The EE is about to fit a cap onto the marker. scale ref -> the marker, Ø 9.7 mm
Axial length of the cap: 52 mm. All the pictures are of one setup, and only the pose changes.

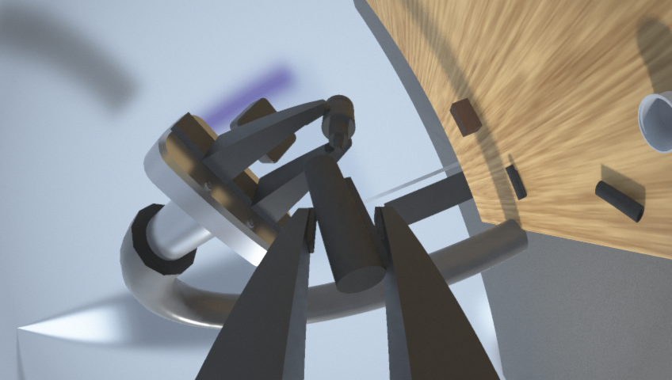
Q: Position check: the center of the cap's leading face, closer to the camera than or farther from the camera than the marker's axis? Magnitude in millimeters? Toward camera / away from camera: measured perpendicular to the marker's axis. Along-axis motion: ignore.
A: Farther, 4 mm

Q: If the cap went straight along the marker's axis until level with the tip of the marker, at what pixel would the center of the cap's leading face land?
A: (322, 157)

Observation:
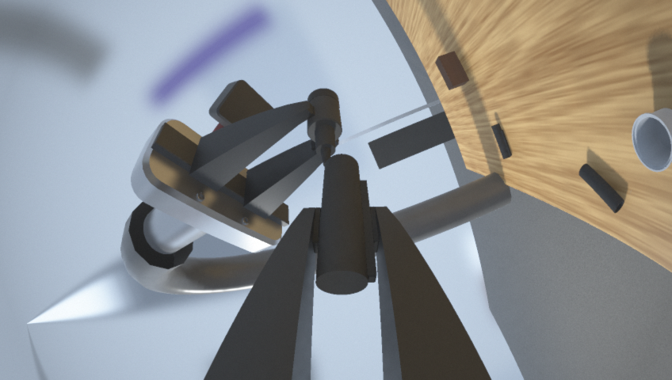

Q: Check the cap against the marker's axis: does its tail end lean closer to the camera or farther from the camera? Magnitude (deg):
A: Closer, 14.8°

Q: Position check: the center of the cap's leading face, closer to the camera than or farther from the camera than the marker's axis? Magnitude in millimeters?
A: Closer, 2 mm

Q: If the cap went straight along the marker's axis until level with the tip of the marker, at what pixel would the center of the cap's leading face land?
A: (340, 160)

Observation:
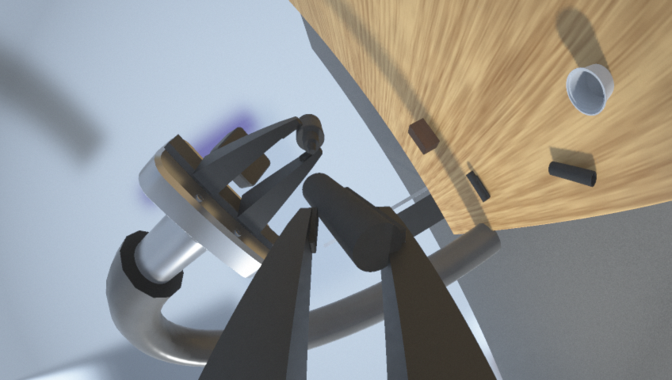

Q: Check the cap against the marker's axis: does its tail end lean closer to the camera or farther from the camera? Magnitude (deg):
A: Closer, 11.7°

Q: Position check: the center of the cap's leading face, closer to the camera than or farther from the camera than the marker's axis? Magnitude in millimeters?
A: Farther, 5 mm

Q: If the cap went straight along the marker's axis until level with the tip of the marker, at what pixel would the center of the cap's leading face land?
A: (313, 159)

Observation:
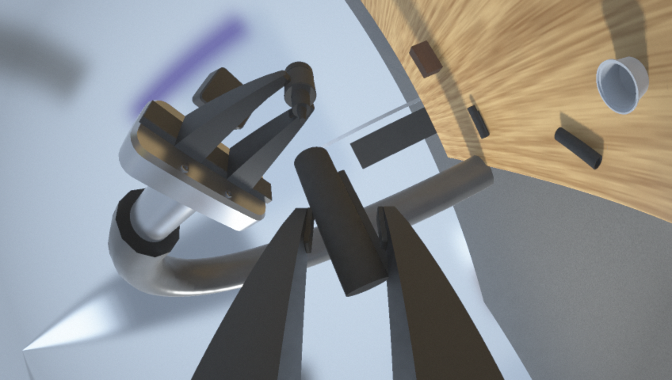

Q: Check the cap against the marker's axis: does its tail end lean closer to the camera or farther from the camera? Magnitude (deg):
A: Farther, 3.0°

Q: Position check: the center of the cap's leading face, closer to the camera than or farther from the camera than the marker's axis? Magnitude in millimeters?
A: Closer, 1 mm

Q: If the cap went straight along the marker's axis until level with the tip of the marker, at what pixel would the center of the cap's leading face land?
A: (306, 119)

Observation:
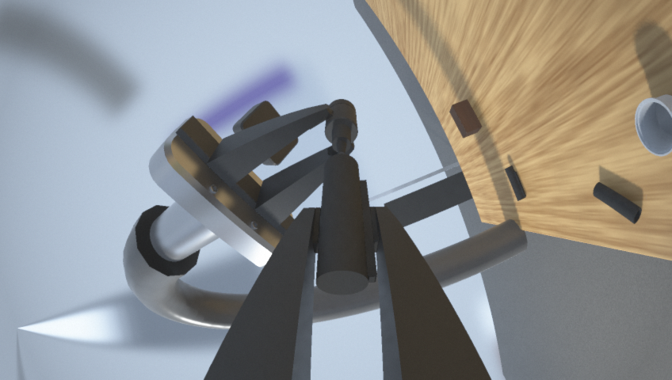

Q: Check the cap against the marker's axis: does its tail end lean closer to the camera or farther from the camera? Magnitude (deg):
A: 0.0°

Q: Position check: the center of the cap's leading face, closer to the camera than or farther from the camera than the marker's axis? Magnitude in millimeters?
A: 0 mm

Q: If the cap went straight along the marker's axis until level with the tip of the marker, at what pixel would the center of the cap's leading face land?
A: (341, 155)

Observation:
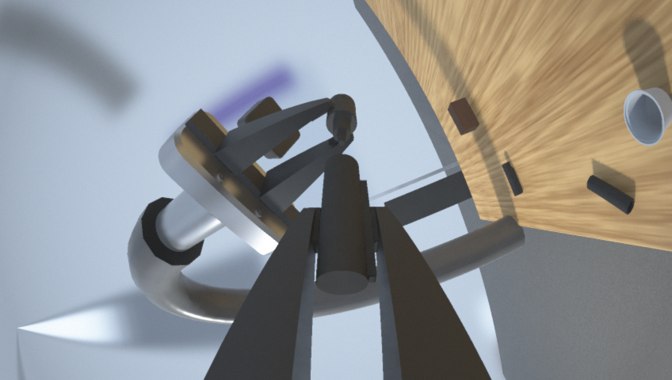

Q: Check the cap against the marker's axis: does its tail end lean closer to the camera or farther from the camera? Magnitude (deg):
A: 0.0°

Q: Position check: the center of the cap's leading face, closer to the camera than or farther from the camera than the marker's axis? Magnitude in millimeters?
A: 0 mm

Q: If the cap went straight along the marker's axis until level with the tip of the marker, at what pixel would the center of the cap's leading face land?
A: (341, 143)

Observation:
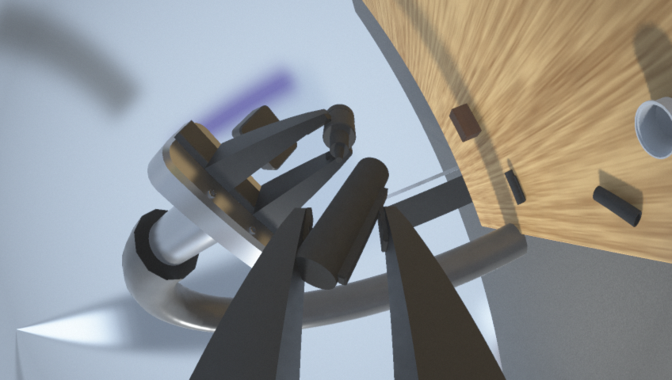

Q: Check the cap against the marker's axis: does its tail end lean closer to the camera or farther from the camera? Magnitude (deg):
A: Closer, 3.4°

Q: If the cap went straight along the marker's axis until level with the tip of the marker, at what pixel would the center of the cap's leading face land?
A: (370, 159)

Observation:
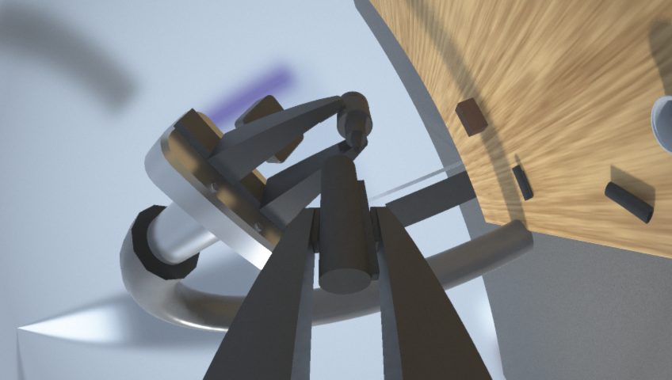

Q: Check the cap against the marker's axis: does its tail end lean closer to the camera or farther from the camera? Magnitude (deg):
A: Closer, 1.2°

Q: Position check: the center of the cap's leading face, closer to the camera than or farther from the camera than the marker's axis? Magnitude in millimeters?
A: Farther, 8 mm

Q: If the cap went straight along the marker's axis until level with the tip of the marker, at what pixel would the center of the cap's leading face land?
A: (338, 166)
